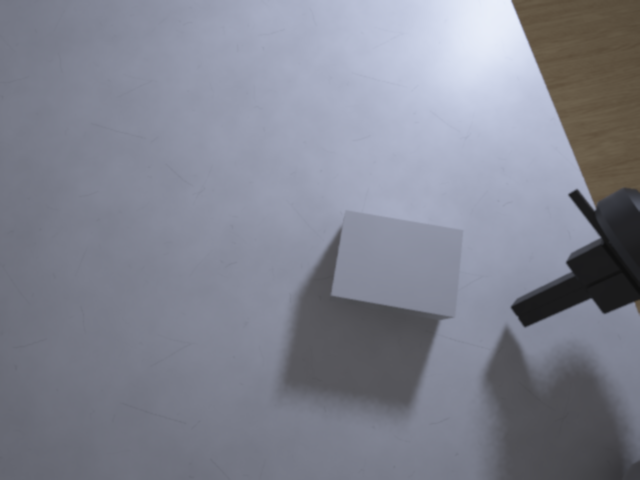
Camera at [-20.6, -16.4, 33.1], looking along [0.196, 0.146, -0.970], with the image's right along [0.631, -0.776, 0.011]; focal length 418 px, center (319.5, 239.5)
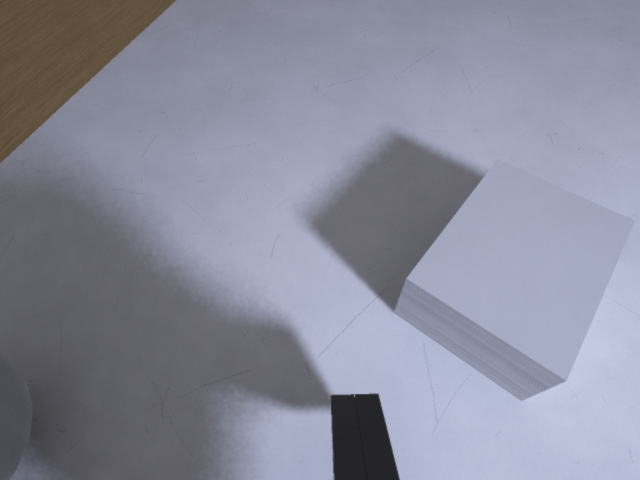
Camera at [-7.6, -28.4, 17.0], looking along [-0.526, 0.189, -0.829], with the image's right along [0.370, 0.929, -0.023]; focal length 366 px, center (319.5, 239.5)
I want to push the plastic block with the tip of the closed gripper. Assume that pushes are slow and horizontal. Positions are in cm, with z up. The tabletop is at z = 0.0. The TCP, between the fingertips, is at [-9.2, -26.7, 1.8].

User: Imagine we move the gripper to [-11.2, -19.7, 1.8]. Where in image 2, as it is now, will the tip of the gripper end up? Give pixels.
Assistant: [481, 307]

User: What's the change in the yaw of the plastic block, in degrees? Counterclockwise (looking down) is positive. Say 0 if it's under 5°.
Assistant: 0
